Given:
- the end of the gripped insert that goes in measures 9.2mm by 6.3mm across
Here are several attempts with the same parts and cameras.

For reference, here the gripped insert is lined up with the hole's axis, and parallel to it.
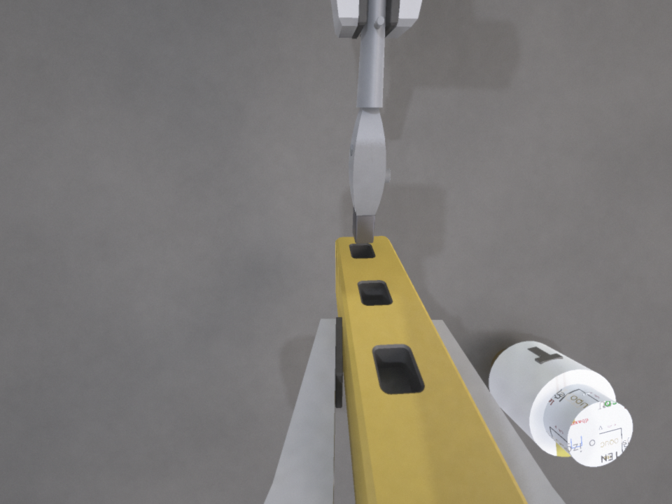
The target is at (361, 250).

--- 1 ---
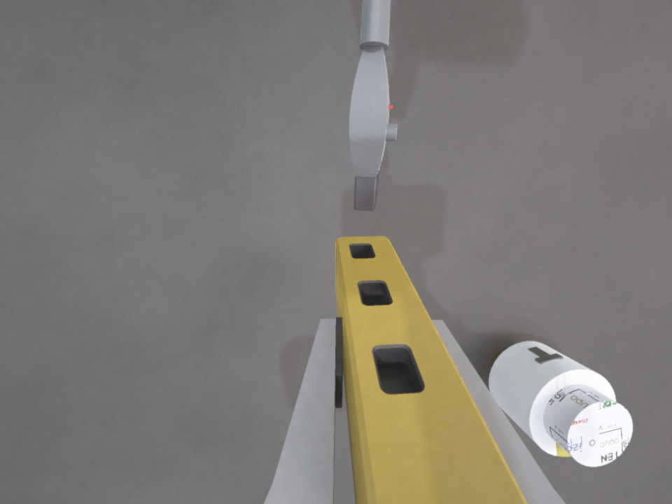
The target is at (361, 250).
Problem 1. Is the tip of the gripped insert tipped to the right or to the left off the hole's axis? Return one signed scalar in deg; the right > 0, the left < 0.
0

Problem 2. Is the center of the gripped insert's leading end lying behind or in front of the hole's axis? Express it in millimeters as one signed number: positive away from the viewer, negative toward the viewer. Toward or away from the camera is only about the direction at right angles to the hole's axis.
-3.4

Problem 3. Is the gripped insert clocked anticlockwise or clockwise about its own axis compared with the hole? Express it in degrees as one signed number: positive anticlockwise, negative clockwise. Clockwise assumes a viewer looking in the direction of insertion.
-16

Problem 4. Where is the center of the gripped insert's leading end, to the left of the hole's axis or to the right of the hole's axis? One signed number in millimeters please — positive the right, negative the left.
0.6

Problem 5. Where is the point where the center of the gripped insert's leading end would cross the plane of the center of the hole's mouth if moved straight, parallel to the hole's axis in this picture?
(363, 255)

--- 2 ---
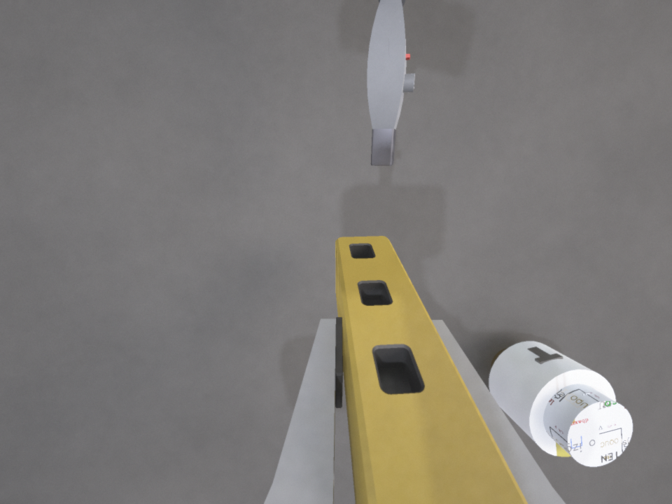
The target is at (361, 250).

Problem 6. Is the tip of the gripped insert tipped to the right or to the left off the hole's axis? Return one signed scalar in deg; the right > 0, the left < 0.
1

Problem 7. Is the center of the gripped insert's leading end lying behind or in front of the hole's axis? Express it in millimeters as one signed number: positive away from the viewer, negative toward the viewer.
1.6

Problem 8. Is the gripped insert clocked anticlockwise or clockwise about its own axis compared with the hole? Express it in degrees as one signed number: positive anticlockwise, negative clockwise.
-18

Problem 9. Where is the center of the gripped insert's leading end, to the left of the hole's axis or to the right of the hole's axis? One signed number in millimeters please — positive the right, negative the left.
5.1

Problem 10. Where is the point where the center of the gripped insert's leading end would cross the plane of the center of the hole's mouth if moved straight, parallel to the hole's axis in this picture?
(375, 249)

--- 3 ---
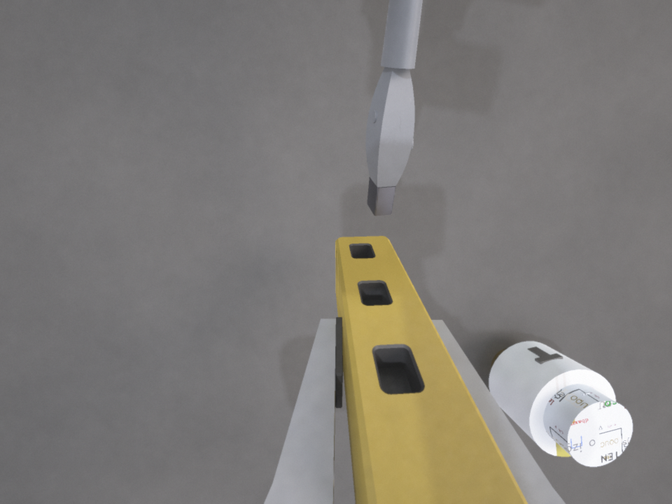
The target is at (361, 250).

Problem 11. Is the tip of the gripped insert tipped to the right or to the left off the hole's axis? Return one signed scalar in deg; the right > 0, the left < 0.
-2

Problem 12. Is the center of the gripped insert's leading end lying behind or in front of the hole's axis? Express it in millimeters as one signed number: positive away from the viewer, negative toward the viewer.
3.8

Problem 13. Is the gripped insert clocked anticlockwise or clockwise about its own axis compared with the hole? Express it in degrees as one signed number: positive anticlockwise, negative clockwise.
8

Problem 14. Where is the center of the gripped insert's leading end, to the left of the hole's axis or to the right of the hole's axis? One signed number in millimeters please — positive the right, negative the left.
5.0

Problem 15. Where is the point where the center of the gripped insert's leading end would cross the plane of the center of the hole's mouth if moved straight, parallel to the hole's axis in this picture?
(375, 246)

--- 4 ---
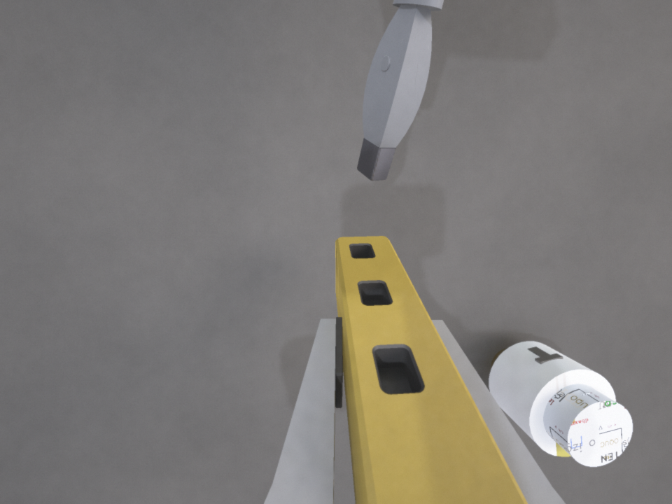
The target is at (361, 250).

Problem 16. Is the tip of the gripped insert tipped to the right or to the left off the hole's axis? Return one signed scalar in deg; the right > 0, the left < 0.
-11

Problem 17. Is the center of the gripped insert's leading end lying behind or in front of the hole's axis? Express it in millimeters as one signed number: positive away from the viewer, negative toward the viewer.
2.8

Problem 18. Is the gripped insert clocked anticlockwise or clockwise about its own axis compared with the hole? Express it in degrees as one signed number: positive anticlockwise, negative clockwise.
26

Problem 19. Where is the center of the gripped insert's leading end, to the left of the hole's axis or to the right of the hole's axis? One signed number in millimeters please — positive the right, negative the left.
1.8

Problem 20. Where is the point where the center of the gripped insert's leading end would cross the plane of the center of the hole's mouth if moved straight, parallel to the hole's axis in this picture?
(366, 247)

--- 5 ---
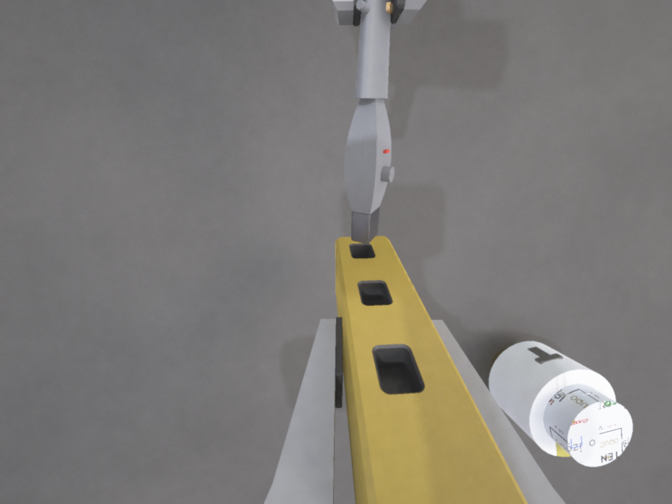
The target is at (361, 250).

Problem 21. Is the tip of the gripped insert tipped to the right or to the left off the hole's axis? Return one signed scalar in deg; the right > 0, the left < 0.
0

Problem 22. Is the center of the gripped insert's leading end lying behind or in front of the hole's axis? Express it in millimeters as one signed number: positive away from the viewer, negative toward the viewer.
-3.7

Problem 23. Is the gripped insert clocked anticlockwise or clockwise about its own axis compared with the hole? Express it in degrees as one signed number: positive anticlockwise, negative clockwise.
-32

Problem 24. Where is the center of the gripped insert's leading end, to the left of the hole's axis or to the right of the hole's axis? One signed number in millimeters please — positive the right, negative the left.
0.7

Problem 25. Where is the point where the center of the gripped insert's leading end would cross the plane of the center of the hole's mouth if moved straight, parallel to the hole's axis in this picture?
(363, 255)

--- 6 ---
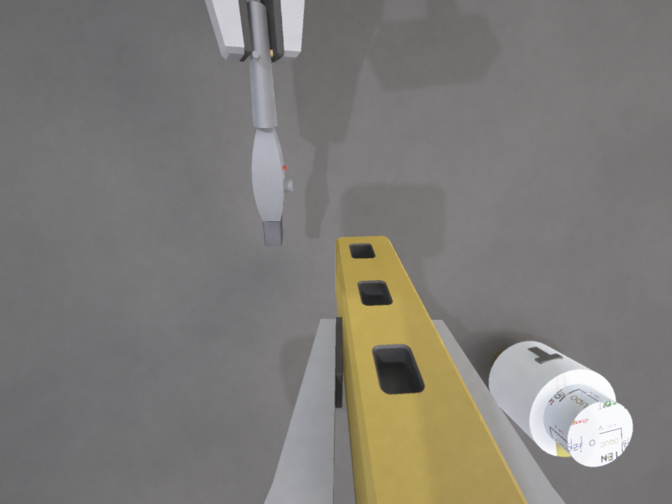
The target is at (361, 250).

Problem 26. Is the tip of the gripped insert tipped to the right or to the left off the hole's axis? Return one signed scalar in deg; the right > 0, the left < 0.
-3

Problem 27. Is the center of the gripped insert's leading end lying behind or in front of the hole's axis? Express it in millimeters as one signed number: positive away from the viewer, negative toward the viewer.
10.1

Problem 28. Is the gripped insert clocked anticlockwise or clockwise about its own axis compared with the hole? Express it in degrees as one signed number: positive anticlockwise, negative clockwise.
4

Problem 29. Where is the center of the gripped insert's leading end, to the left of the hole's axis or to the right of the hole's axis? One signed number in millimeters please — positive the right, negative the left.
-32.5

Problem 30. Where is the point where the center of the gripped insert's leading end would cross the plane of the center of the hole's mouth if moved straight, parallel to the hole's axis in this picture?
(274, 241)

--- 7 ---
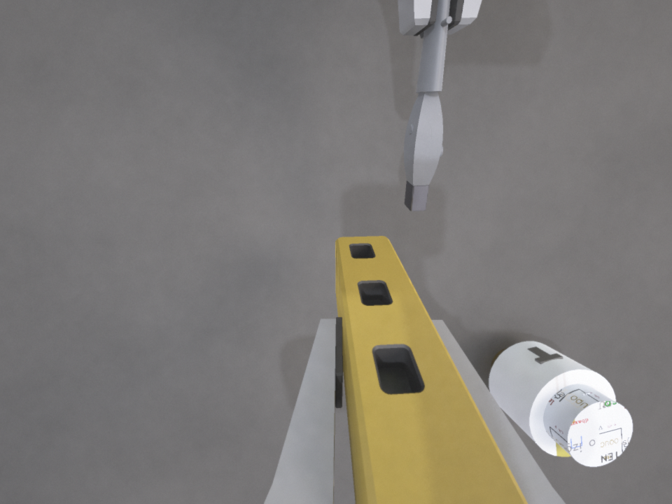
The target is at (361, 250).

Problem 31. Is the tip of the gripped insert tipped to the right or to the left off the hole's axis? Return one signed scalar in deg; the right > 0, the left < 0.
1

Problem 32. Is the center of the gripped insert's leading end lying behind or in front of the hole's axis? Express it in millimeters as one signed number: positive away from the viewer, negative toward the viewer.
23.9

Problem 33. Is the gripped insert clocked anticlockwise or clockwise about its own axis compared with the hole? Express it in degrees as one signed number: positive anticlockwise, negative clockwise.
0

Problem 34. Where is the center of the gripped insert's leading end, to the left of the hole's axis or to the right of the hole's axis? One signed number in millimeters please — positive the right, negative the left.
18.2

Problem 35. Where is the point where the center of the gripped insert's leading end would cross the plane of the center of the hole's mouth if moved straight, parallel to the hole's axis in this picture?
(411, 228)
